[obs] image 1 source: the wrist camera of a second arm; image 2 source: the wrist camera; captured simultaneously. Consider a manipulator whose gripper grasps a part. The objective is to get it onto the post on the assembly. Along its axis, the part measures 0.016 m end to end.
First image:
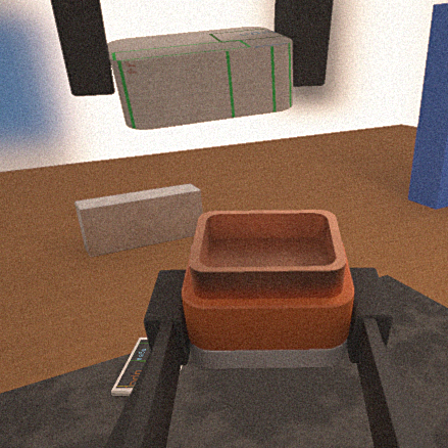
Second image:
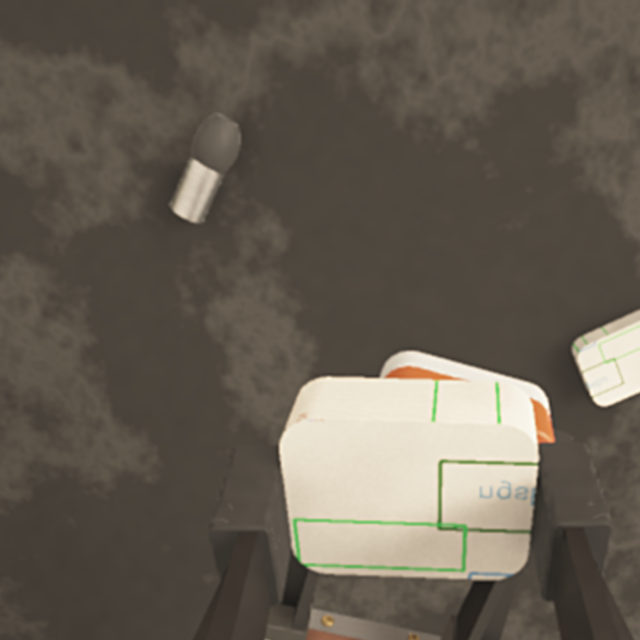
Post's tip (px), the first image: (267, 237)
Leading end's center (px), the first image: (204, 103)
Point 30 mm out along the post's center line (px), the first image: (266, 134)
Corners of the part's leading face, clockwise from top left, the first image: (120, 98), (262, 80), (300, 109), (127, 133)
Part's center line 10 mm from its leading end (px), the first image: (199, 66)
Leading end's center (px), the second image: (414, 458)
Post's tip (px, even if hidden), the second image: (454, 494)
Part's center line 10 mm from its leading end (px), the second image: (410, 485)
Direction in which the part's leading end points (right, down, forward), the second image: [0.06, -0.58, 0.81]
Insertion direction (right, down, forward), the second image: [0.03, -0.62, 0.79]
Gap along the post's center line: 29 mm
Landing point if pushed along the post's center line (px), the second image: (418, 386)
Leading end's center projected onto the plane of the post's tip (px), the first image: (212, 192)

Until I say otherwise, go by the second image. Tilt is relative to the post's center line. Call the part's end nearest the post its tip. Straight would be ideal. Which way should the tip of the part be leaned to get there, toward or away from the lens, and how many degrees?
Toward the lens, 2°

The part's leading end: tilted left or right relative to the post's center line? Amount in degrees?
2° right

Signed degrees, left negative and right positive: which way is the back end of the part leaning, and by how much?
-2°

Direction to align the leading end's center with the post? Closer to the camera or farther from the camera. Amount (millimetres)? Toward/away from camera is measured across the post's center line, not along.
32 mm farther

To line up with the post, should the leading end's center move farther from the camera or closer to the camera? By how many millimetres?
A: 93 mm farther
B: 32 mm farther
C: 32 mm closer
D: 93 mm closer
B

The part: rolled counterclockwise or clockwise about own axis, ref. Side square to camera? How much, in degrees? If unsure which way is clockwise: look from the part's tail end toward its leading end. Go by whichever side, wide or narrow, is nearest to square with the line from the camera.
6° counterclockwise

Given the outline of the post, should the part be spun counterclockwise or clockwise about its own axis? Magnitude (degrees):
17° clockwise

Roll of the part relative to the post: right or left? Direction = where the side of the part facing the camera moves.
Left

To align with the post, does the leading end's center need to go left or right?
Right

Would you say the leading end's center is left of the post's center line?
Yes
